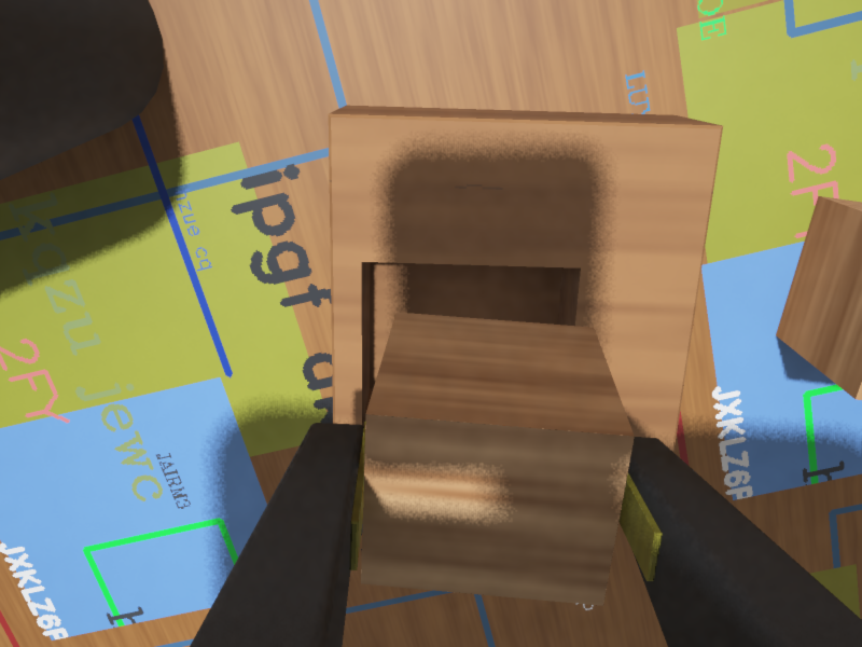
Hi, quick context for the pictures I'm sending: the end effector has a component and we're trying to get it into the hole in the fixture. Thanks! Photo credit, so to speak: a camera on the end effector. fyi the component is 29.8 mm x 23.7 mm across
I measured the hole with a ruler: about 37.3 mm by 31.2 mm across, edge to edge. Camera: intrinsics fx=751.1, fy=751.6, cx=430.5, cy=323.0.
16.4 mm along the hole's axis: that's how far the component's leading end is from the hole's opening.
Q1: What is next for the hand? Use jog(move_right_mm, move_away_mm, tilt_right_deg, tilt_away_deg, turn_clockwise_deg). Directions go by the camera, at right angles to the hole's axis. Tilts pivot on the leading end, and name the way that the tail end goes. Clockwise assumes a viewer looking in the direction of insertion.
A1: jog(-2.5, -0.6, 4, -2, -2)
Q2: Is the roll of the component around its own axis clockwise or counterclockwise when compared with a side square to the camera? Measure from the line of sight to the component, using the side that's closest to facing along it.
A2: Clockwise
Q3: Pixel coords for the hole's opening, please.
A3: (467, 350)
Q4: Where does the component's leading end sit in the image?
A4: (487, 390)
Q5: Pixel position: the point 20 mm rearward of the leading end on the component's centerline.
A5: (488, 459)
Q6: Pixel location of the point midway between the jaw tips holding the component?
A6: (484, 446)
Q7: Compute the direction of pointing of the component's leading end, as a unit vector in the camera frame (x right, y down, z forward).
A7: [0.06, -0.37, 0.93]
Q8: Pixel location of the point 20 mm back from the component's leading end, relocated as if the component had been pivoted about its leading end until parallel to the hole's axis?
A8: (497, 453)
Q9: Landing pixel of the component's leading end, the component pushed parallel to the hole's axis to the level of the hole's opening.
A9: (481, 351)
